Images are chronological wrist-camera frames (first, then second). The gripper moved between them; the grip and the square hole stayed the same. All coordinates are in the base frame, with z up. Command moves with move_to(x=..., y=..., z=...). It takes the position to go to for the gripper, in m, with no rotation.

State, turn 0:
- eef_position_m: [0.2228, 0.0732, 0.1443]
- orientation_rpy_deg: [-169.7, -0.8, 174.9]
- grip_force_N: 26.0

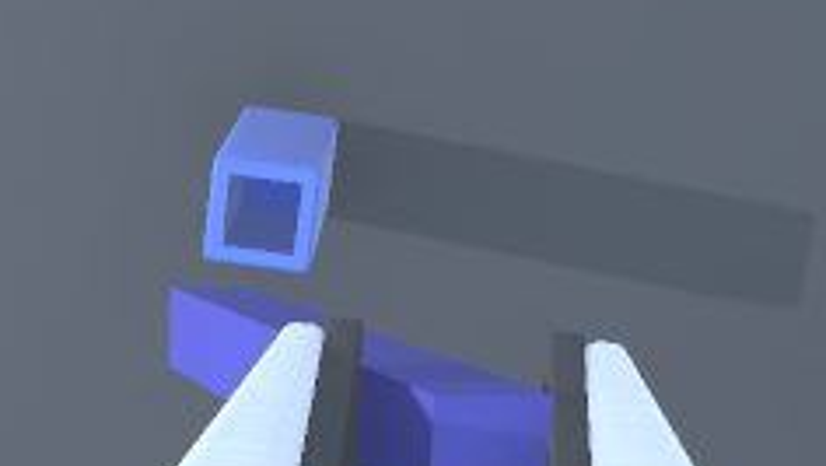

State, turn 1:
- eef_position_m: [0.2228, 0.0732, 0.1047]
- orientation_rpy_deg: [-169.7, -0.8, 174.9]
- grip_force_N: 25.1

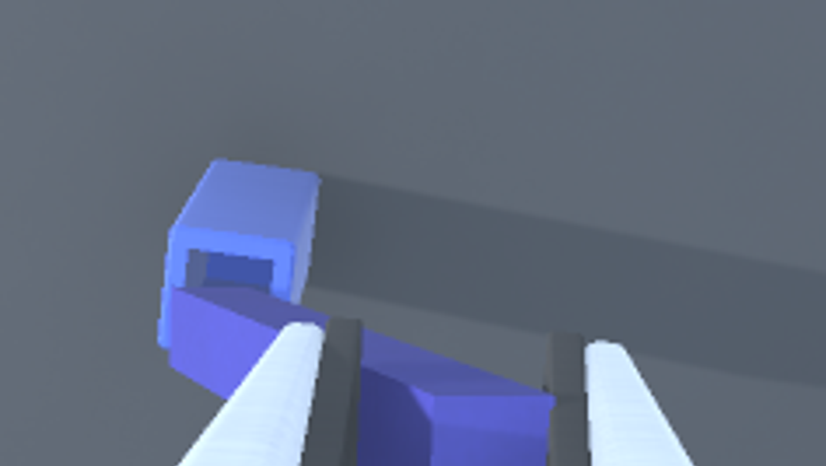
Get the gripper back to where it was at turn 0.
move_to(x=0.2228, y=0.0732, z=0.1443)

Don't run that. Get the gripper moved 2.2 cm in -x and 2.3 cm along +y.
move_to(x=0.2008, y=0.0962, z=0.1047)

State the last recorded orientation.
[-169.7, -0.8, 174.9]
